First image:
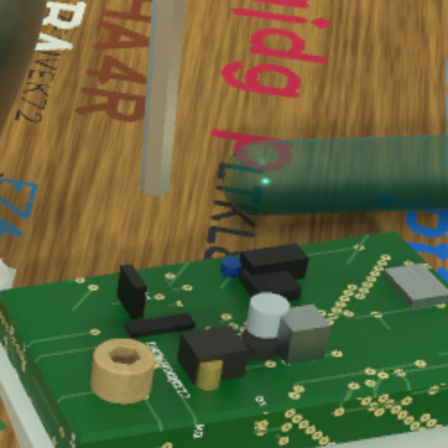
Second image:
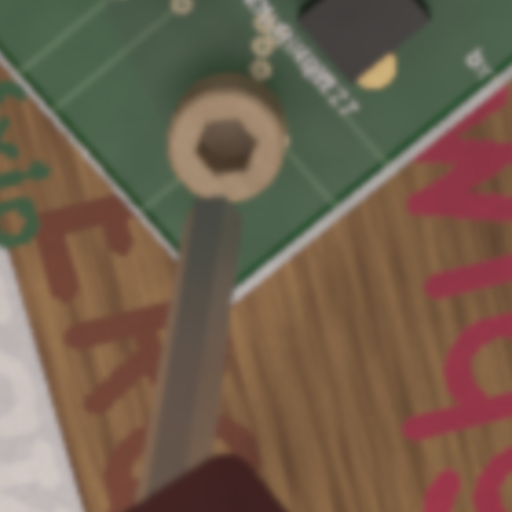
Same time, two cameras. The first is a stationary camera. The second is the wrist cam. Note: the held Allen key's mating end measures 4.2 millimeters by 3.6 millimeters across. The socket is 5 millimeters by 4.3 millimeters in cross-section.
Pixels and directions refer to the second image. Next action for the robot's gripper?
Tilt the held Allen key's rear end 8 degrees up in the image, pivoting on its tip. Turn it 5 degrees counterclockwise, as seen from its rear end. Move the held Allen key 0.0008 m left and 0.0020 m down in the image. Then push it straight in.
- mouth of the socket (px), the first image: [124, 354]
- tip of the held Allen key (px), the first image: [154, 189]
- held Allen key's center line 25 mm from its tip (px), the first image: [166, 33]
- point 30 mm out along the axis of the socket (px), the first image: [145, 182]
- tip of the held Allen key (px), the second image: [214, 218]
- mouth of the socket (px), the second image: [225, 146]
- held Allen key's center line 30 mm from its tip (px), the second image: [183, 421]
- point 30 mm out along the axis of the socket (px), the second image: [201, 254]
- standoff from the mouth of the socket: 0.0281 m
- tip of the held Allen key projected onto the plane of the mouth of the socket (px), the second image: [235, 121]
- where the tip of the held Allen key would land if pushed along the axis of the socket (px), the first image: [133, 348]
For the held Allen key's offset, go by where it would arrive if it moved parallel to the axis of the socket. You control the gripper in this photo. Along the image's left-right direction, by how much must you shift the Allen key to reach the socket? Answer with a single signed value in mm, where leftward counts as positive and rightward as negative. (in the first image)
+1.3 mm
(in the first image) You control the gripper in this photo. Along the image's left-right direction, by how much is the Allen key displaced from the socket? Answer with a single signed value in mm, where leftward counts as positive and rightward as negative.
-1.3 mm
